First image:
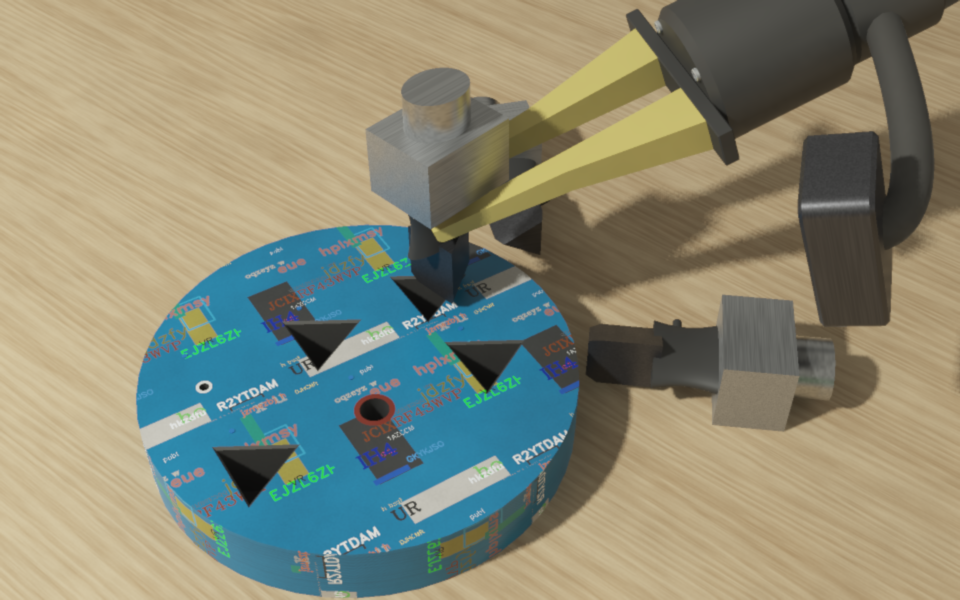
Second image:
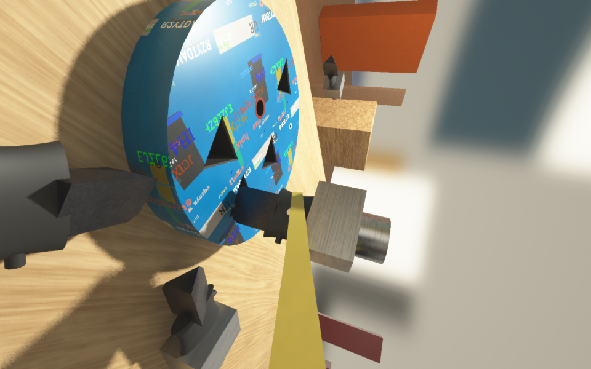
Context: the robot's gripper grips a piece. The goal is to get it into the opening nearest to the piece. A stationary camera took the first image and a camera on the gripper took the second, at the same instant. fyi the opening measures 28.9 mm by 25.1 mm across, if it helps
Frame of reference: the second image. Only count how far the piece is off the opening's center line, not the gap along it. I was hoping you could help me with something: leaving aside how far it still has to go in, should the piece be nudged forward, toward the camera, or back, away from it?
back

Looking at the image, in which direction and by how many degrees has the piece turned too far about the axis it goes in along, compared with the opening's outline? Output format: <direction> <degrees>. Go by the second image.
counterclockwise 13

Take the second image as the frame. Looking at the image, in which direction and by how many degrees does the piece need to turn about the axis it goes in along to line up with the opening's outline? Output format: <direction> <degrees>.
clockwise 13

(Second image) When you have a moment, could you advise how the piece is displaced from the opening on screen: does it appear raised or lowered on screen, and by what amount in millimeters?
Lowered, 3.5 mm
